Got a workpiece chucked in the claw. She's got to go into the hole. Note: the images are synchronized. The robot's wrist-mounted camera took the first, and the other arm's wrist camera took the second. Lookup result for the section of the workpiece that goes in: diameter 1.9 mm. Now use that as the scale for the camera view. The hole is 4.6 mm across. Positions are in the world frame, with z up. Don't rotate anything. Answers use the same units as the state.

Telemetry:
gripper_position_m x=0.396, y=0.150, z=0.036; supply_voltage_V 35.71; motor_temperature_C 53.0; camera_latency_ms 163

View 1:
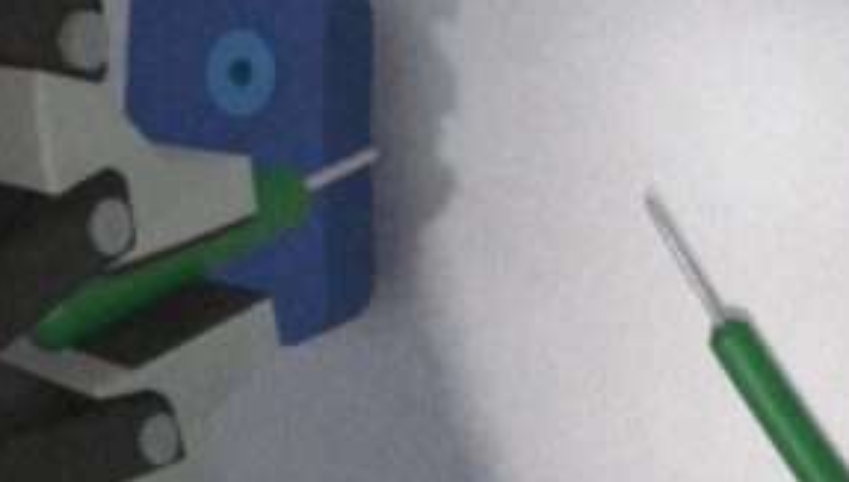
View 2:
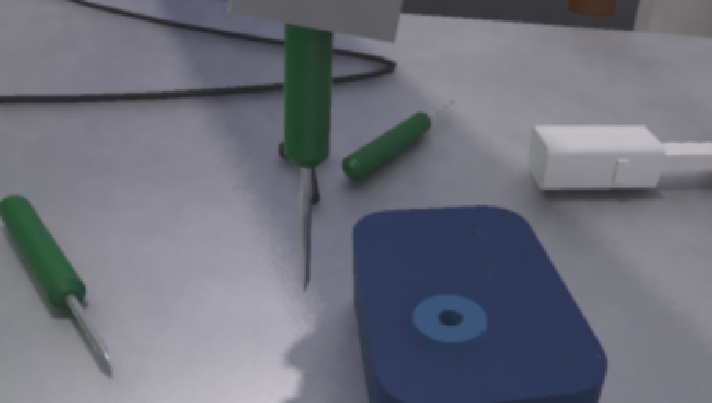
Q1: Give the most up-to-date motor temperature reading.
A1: 53.0 C

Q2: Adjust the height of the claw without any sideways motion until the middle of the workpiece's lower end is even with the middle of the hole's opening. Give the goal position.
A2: x=0.396, y=0.150, z=0.036
